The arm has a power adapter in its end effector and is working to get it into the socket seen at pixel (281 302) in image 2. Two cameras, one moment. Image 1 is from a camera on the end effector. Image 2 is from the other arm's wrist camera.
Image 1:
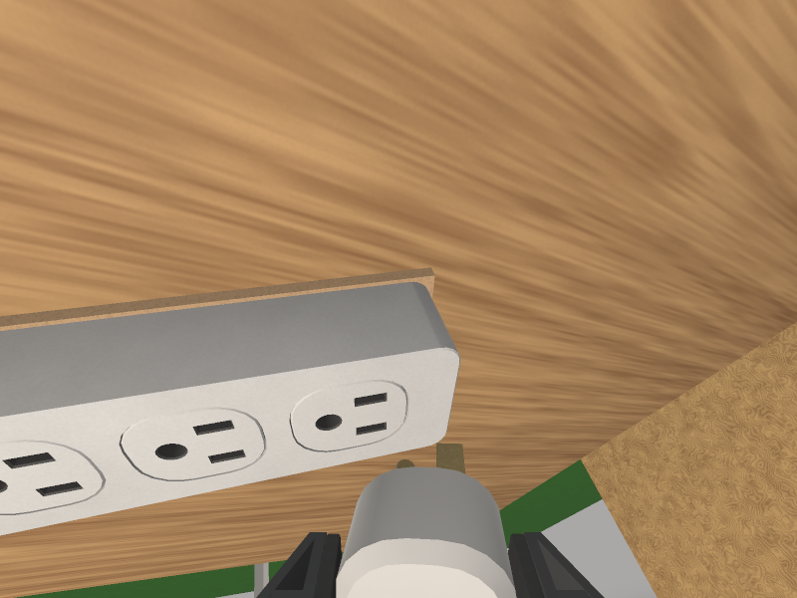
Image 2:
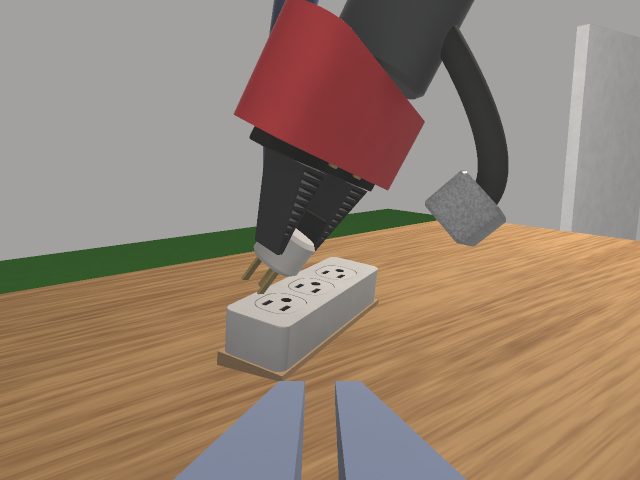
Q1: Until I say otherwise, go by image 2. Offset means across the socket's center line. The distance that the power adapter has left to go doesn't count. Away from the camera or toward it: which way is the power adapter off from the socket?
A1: toward
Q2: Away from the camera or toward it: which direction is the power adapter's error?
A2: Toward the camera.
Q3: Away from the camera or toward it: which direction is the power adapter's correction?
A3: Away from the camera.
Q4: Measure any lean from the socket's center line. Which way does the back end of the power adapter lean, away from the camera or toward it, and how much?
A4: Away from the camera, 2.1 degrees.
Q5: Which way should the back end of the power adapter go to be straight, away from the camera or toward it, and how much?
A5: Toward the camera, 2.1 degrees.
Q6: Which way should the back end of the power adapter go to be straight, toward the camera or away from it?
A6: Toward the camera, by 2.1°.
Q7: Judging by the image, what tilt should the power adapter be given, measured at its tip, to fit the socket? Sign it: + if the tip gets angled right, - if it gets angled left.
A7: 32.0°
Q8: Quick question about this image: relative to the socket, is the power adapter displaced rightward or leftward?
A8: It's displaced leftward.
